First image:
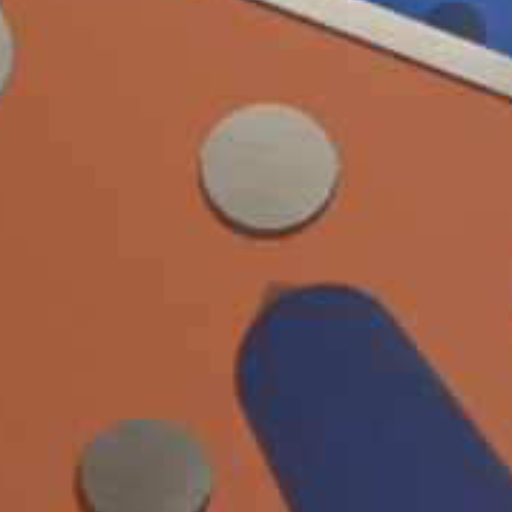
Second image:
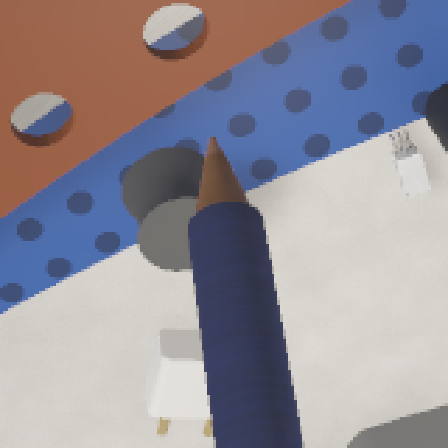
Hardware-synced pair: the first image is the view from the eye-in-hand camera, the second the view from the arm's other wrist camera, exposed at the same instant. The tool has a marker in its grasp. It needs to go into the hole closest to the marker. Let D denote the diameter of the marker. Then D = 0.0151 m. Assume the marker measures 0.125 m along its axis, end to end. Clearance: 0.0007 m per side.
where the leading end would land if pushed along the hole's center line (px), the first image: [287, 172]
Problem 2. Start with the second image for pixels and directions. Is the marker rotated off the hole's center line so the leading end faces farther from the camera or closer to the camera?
closer
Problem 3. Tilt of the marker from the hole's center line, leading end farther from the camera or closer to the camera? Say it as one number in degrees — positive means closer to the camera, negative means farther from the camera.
+7
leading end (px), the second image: [212, 138]
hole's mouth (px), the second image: [176, 32]
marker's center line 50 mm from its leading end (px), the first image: [386, 477]
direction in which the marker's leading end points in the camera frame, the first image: [-0.30, -0.11, 0.95]
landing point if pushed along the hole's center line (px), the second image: [170, 39]
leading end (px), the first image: [272, 287]
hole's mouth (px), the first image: [267, 172]
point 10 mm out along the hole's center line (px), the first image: [264, 194]
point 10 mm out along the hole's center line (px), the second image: [184, 51]
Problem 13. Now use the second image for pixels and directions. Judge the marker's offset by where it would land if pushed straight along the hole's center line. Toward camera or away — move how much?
1.3 mm toward the camera.
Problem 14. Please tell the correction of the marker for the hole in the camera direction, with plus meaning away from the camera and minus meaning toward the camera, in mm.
-1.3 mm
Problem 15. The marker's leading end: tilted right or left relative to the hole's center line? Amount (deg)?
right, 10 deg
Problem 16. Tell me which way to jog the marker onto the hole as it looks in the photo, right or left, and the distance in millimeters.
Right, 1.9 millimeters
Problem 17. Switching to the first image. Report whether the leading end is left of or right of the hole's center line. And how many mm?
right, 2.3 mm
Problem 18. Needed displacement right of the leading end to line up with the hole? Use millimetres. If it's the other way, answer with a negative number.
-2.3
